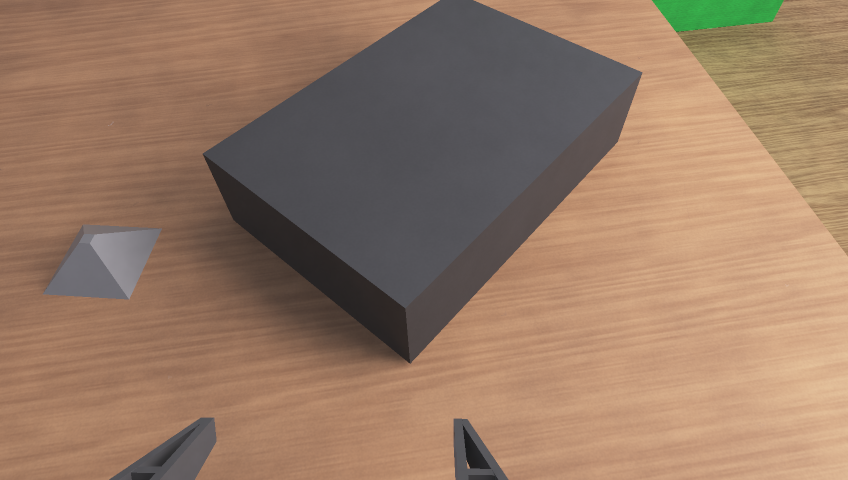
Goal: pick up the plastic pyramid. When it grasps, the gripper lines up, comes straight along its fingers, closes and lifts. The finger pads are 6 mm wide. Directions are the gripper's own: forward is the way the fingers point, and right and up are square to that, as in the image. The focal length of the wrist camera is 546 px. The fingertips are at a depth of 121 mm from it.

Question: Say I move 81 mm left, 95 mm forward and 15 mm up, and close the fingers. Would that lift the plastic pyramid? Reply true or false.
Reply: false
